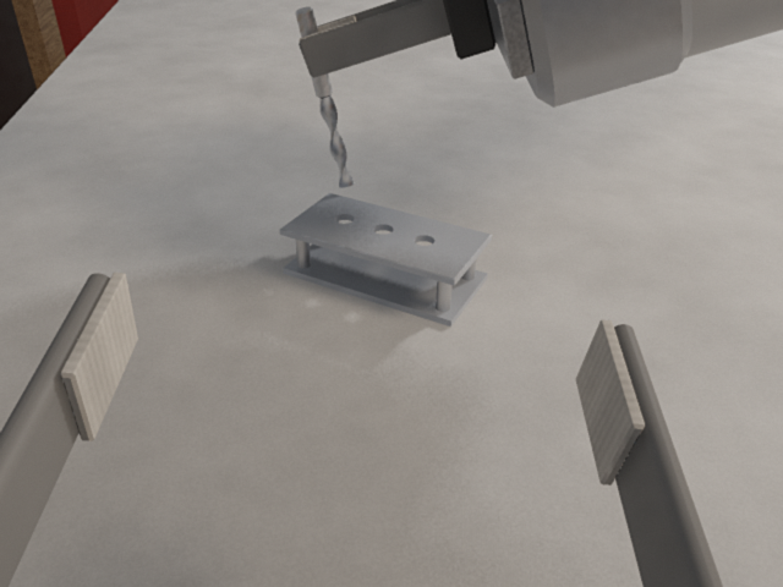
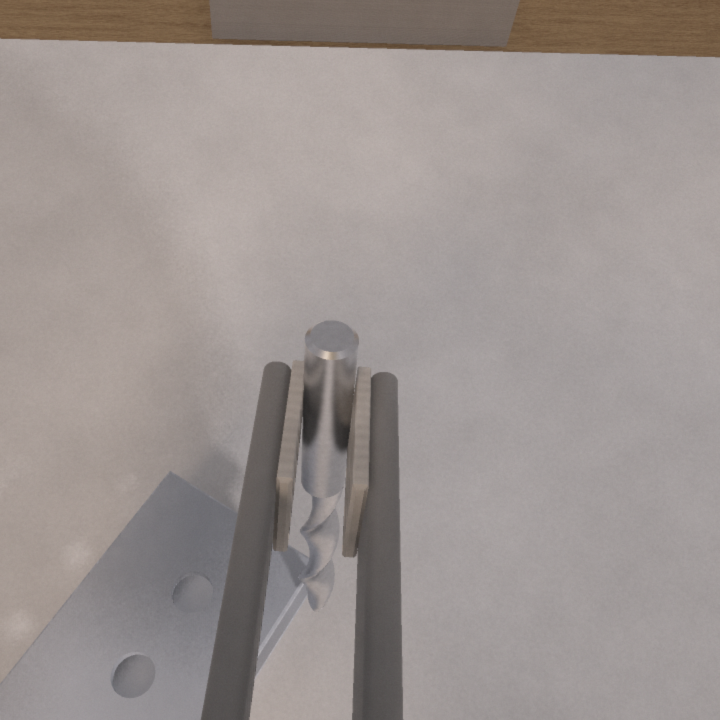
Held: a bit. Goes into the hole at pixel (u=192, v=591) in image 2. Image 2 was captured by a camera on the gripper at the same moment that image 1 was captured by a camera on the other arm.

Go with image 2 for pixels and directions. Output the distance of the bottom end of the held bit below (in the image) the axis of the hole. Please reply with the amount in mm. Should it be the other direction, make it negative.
0.8

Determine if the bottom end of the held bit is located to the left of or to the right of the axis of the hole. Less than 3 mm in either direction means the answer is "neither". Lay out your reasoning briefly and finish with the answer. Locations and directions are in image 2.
Leading end at [315, 595], hole at [192, 591]
Gap along the axis ≈ 2.8 mm
Pushed straight in, it lands at [314, 599]
Its miss has a component of 123.0 px to the right
Scale that way ≈ 5.76 px/mm
Offset = 123.0 / 5.76 = 21.4 mm
Answer: Right

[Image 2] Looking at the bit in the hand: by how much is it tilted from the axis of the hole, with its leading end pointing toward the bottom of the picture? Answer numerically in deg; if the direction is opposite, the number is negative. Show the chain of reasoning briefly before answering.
Leading end at [315, 595]
50 mm back along its center line: [326, 418]
If it were straight, that would be at [334, 488]
The difference has a component of 72.9 px toward the top of the picture
At about 7.58 px/mm, that's 72.9 / 7.58 = 9.6 mm
Its tail end leans asin(9.6 / 50) = 11° that way, so its leading end points toward the bottom of the picture
Answer: 11
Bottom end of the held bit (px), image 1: [346, 185]
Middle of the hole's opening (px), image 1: [344, 218]
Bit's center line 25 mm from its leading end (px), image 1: [331, 124]
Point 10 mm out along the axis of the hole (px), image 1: [343, 193]
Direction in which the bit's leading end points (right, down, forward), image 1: [0.18, 0.79, 0.58]
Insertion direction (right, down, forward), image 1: [-0.01, 0.82, 0.57]
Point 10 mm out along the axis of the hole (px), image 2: [186, 576]
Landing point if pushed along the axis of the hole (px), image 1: [346, 192]

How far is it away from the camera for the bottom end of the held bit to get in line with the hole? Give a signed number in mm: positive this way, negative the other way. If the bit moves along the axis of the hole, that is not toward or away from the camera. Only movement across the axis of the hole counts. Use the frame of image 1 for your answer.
-21.3

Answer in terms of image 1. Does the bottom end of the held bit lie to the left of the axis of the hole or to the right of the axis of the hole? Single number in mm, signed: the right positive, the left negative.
1.2
